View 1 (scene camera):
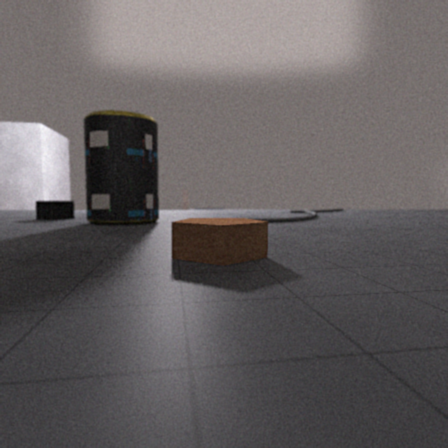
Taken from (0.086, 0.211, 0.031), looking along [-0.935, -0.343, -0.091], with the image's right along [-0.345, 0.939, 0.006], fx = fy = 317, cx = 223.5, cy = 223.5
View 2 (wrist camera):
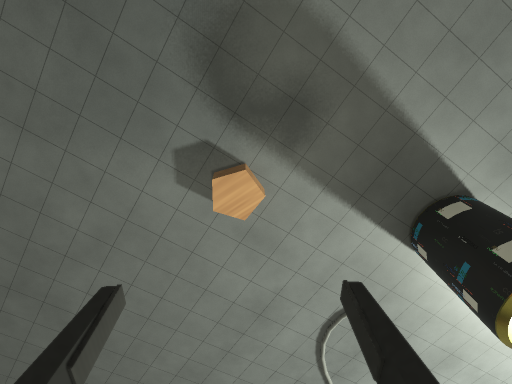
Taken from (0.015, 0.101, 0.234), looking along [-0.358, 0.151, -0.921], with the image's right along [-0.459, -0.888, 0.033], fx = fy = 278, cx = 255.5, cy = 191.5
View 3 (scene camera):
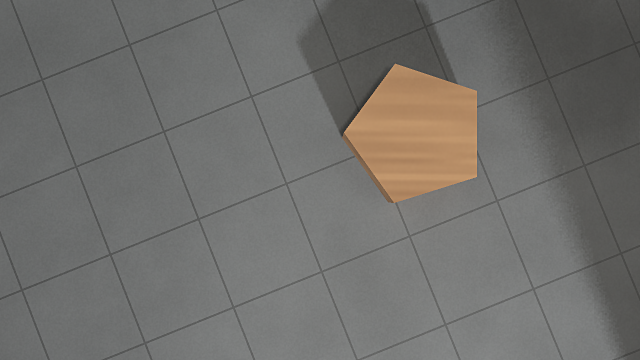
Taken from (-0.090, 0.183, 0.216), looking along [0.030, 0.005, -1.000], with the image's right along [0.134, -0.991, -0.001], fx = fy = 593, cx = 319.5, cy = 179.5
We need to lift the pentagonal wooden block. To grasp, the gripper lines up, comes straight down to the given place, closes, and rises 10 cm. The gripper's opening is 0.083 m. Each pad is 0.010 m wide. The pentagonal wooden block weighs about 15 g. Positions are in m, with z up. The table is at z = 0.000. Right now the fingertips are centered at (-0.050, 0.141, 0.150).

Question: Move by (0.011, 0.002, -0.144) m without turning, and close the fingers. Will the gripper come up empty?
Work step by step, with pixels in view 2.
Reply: Open fingertips: (183, 162) and (281, 162)
Their height above the table: 0.006 m
Way in: clear.
The fingers overlap it by 0.012 m from their tips.
They only catch its edge, so the first finger pushes it aside.
Answer: Yes.

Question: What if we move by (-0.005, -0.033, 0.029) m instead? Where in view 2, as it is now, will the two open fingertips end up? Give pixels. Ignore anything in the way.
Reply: (193, 336) and (490, 328)

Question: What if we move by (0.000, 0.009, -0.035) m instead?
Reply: (138, 249) and (303, 247)
